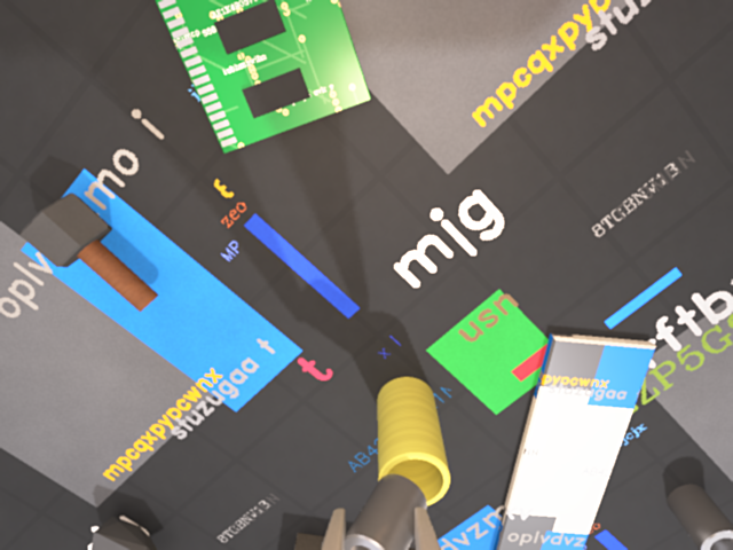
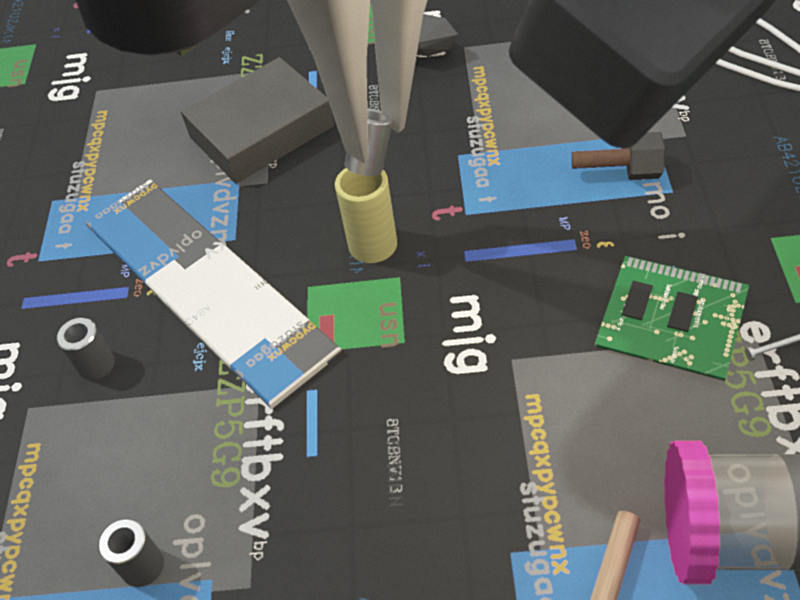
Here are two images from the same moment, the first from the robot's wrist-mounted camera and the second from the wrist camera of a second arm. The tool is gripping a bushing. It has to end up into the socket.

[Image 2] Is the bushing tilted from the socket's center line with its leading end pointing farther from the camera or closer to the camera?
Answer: Closer

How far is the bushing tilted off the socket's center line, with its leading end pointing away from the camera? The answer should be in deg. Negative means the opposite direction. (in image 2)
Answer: -19

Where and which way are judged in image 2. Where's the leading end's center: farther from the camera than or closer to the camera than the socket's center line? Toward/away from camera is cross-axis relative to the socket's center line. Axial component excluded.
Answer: Farther

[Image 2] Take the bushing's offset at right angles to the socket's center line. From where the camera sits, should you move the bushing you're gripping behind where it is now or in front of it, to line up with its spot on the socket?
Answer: In front
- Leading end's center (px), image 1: (401, 496)
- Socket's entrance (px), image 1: (414, 482)
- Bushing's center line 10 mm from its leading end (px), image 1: (383, 530)
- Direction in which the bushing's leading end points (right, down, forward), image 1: [0.44, -0.34, 0.83]
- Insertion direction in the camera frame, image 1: [0.00, -0.36, 0.93]
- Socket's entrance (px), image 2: (361, 181)
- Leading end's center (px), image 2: (363, 167)
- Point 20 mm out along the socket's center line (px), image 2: (352, 134)
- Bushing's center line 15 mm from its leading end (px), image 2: (371, 123)
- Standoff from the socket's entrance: 0.003 m
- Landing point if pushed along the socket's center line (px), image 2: (364, 173)
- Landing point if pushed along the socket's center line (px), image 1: (401, 486)

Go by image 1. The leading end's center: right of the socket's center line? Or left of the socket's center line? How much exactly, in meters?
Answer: Left, 0.003 m
